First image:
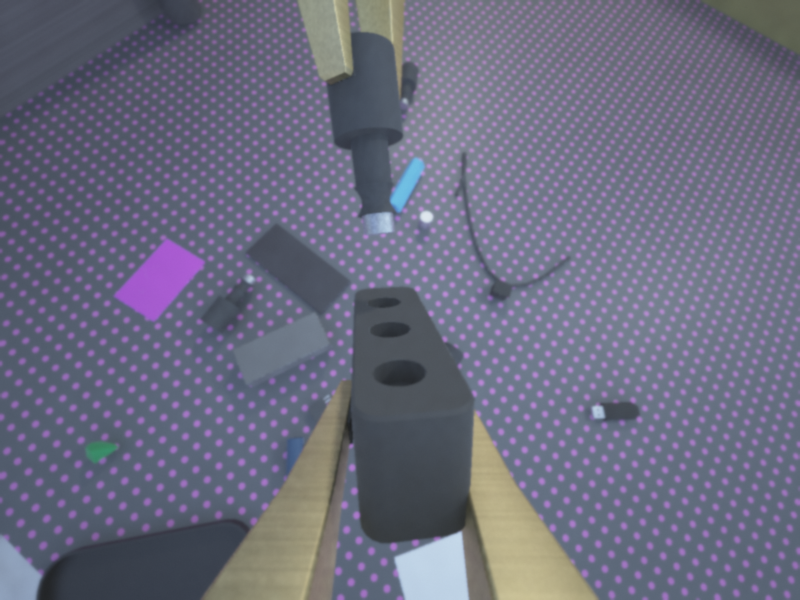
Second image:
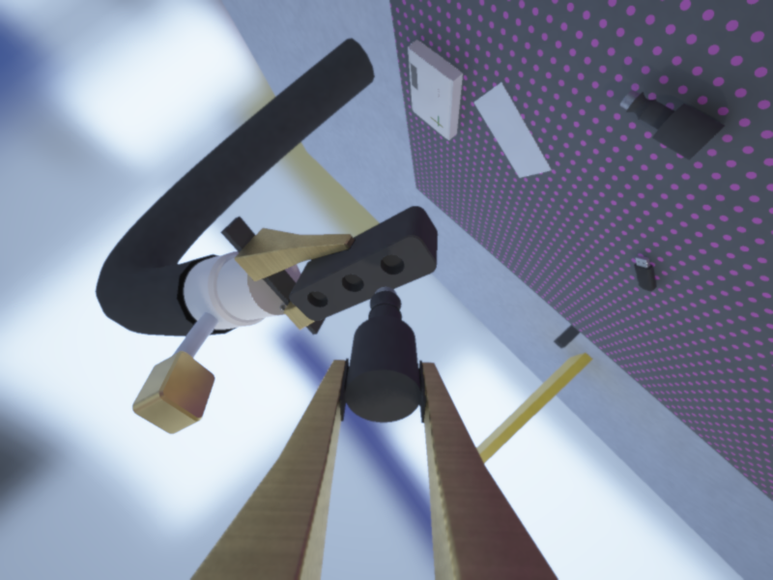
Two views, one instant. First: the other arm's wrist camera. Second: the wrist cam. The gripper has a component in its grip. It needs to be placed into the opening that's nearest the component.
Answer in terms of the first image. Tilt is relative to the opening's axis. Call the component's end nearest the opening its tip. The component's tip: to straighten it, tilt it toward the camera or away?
Away, by 10.4°.
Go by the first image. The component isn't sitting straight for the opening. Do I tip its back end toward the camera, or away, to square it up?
Toward
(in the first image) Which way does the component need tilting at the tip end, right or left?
Left
